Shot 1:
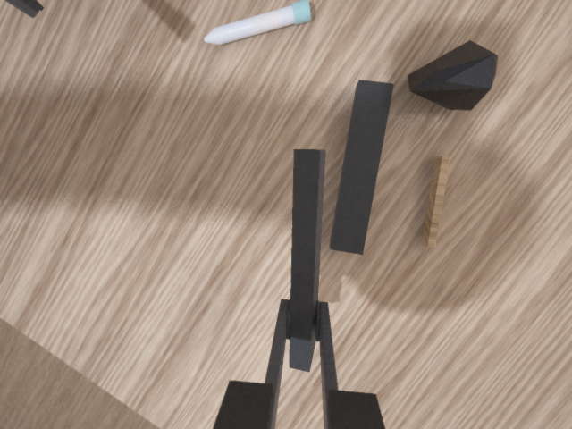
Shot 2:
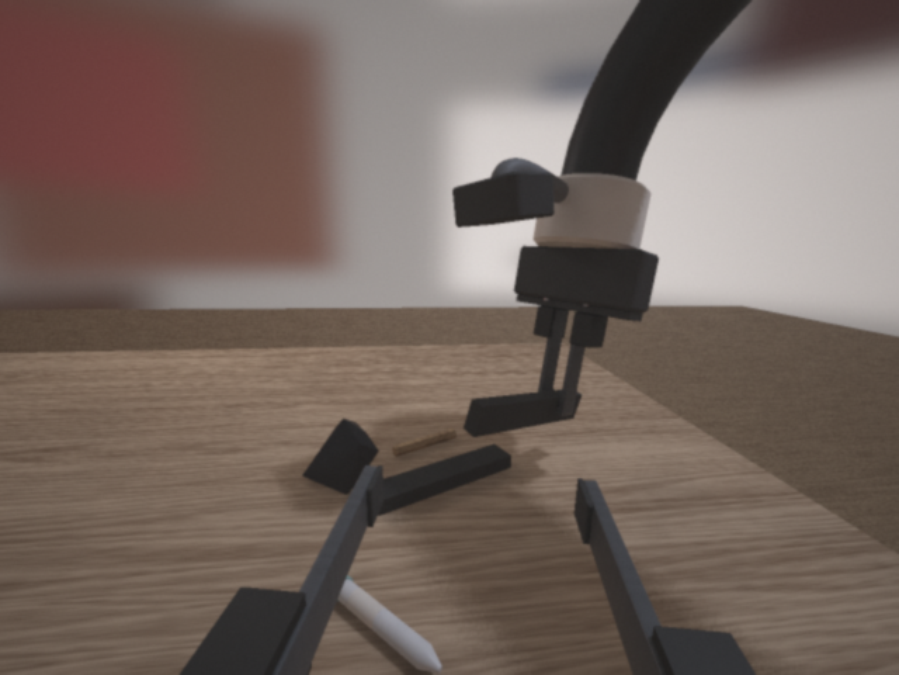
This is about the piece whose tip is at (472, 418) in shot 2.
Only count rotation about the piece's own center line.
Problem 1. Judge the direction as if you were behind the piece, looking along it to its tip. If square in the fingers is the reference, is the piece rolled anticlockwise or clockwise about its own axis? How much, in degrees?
9° anticlockwise

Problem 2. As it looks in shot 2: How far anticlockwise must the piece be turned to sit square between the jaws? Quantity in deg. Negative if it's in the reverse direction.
9

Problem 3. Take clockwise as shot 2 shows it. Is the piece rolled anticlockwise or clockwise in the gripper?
clockwise

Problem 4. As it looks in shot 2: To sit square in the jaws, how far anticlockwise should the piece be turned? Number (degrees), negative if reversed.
9
